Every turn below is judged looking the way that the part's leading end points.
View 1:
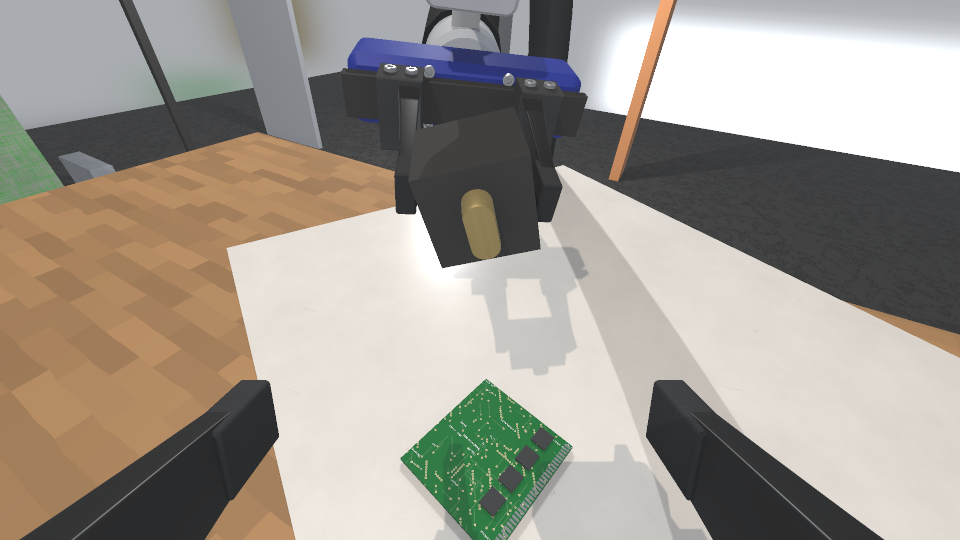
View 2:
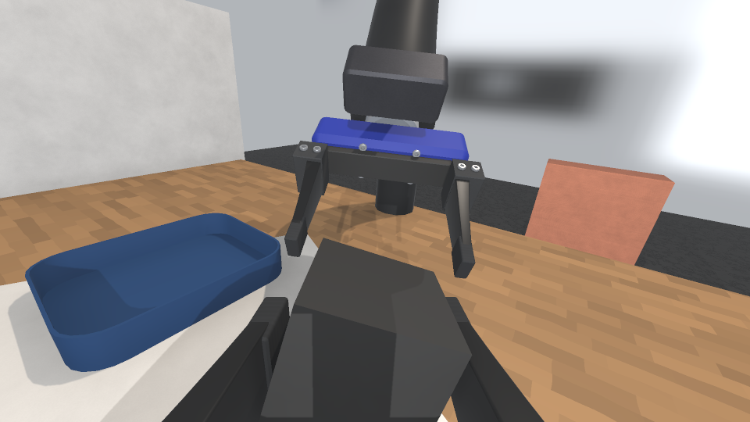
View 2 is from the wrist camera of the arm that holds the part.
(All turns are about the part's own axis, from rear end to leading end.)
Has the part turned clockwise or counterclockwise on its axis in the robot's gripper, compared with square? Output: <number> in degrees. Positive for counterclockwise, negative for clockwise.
-18
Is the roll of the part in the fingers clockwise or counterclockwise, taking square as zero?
clockwise
